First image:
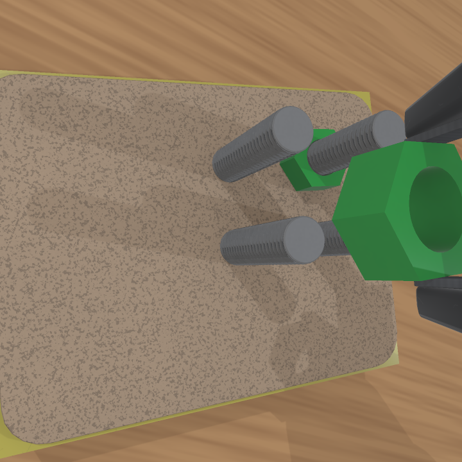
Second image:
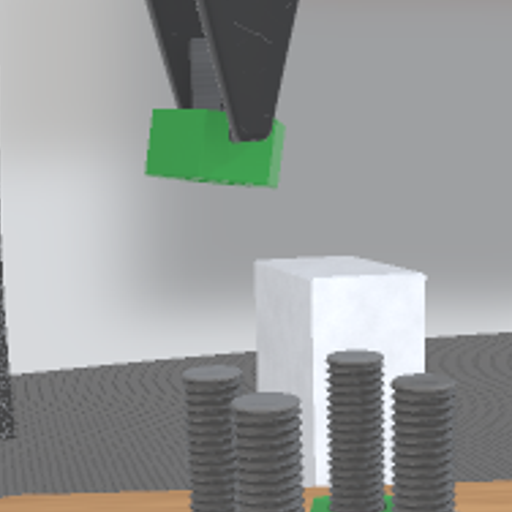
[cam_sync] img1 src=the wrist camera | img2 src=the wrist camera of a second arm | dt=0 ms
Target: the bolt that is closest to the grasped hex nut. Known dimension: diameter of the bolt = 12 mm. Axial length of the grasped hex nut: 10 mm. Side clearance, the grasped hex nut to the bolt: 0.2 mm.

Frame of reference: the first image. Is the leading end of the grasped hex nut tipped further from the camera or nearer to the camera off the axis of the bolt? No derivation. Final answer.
Nearer

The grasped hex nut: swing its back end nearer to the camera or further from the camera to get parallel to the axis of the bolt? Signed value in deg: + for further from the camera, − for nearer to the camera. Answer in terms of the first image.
-8

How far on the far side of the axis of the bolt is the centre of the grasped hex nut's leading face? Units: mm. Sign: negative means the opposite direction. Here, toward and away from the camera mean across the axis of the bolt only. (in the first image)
-7.2
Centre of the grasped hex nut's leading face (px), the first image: (381, 216)
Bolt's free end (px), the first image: (305, 239)
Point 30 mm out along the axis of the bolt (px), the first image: (394, 230)
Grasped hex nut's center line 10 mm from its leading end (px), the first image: (436, 209)
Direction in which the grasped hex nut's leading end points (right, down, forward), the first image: [-0.50, 0.08, 0.86]
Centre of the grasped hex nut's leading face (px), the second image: (212, 182)
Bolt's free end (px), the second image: (265, 399)
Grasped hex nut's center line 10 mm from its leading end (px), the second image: (220, 118)
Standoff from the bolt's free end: 35.3 mm
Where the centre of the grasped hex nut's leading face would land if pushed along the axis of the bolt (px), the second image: (218, 402)
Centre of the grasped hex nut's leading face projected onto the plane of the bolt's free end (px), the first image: (277, 232)

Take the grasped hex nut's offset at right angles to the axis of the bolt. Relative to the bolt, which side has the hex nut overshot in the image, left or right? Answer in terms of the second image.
Left

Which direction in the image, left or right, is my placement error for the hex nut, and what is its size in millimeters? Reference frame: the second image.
Left, 7.6 mm
